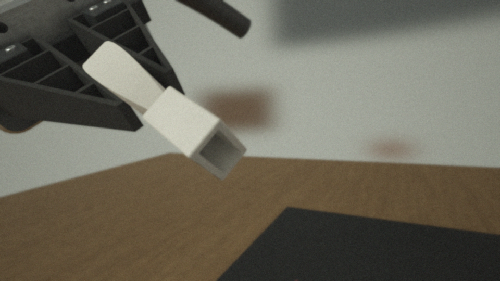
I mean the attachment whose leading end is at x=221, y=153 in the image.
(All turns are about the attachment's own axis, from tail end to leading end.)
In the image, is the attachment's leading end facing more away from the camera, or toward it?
toward

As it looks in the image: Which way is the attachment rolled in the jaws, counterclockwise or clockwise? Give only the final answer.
counterclockwise

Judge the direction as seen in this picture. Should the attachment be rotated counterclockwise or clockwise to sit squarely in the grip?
clockwise

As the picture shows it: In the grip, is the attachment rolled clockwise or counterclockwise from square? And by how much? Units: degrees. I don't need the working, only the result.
counterclockwise, 18°

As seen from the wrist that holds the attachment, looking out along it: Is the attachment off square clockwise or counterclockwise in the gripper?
clockwise
